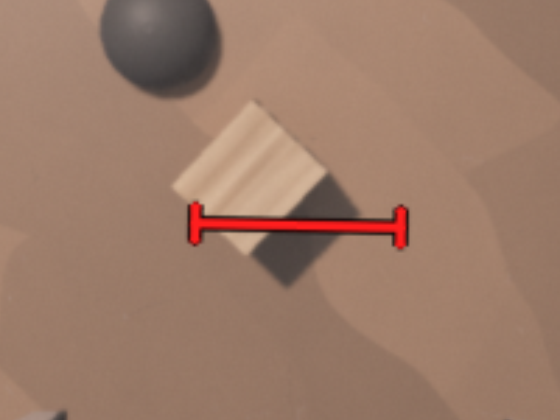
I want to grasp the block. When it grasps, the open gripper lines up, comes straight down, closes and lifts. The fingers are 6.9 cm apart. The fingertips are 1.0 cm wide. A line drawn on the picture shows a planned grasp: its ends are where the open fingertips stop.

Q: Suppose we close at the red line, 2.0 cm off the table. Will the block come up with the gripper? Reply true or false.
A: false
